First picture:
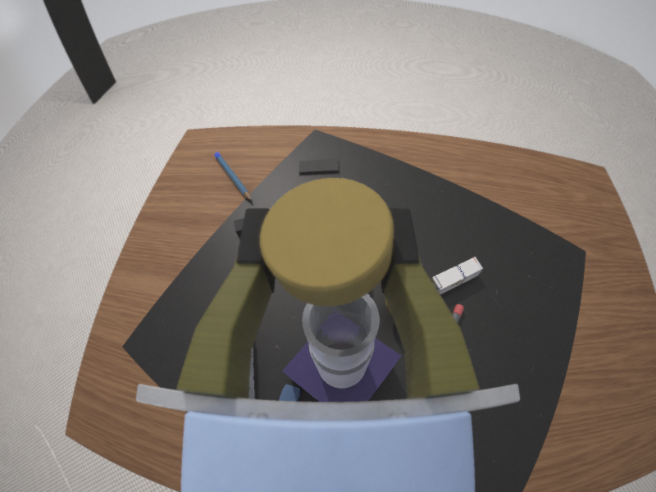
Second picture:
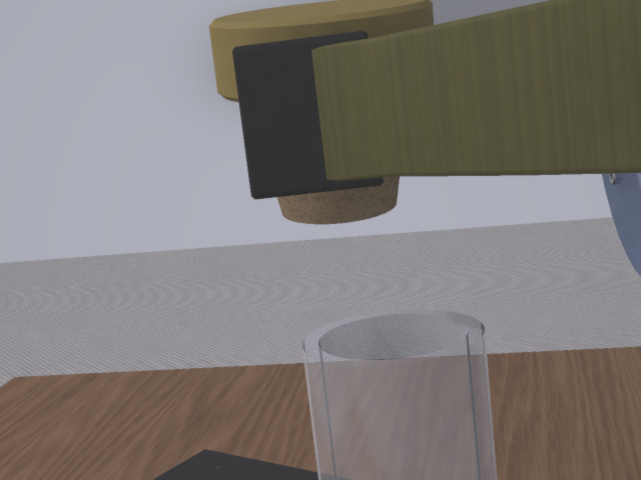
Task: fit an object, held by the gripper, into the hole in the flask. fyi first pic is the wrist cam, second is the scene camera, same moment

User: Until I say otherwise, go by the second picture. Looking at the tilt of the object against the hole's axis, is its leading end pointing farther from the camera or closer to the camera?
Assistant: Farther
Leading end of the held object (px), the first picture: (339, 279)
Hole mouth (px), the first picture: (340, 318)
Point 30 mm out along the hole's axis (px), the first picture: (340, 295)
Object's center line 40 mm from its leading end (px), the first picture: (324, 226)
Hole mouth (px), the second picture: (392, 335)
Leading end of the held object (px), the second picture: (339, 207)
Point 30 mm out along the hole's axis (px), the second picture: (378, 196)
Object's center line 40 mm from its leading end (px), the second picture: (320, 10)
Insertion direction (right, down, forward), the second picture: [0.11, 0.97, 0.19]
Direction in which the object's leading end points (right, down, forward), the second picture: [0.10, 0.95, 0.29]
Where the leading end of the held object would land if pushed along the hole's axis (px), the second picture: (354, 339)
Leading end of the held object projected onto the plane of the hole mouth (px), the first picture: (340, 303)
